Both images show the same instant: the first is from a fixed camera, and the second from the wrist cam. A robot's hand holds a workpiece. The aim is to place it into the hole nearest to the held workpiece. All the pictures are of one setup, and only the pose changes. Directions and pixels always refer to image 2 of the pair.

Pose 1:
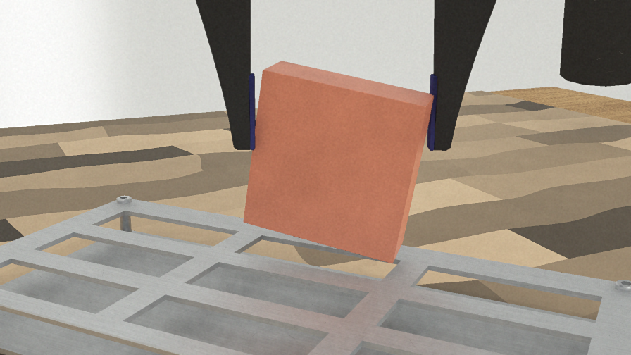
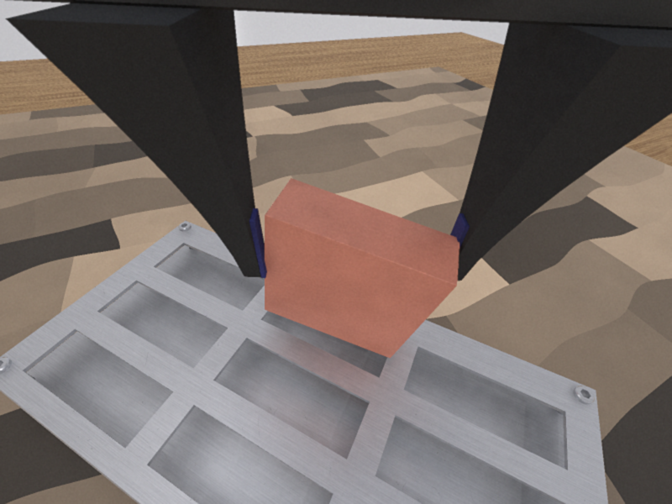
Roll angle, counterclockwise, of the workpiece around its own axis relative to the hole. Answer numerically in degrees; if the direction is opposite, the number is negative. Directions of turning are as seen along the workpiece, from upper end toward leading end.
9

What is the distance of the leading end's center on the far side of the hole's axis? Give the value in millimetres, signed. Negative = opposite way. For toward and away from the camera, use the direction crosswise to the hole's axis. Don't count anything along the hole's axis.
1.3

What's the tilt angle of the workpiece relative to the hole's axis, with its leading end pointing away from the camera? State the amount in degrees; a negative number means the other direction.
6

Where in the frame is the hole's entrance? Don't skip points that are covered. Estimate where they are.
x=327, y=327

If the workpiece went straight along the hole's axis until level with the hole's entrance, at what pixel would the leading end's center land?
x=332, y=325

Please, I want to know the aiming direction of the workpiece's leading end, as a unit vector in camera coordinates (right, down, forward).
[-0.18, 0.61, 0.77]

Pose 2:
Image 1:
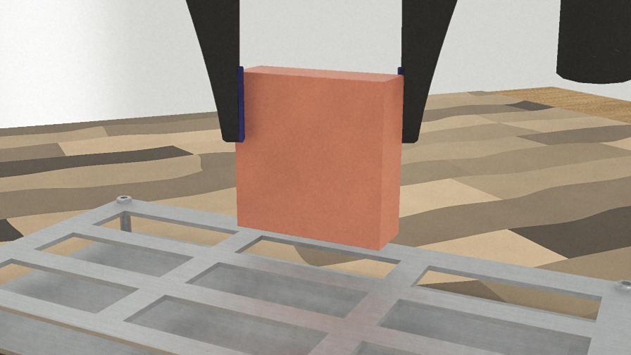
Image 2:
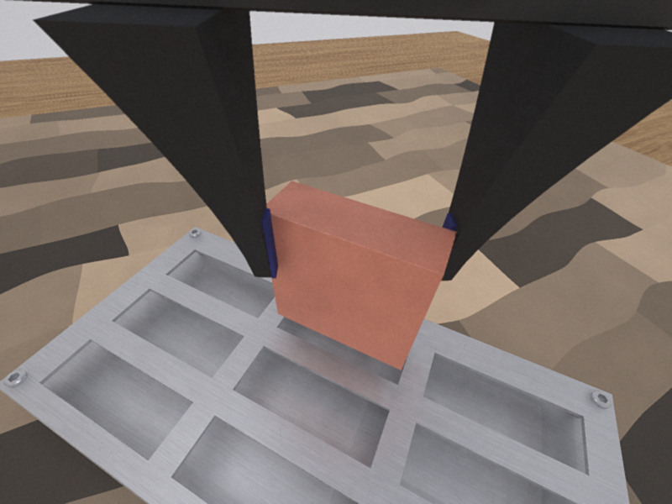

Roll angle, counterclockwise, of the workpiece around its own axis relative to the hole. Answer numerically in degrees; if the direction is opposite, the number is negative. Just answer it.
0

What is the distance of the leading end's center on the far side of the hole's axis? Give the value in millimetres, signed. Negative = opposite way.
0.0

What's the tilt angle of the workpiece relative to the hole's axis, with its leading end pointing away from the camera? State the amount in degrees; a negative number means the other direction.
0

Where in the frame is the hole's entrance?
x=343, y=334

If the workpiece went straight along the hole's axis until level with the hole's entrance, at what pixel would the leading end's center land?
x=343, y=334

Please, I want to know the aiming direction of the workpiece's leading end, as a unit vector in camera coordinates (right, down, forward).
[-0.04, 0.70, 0.71]
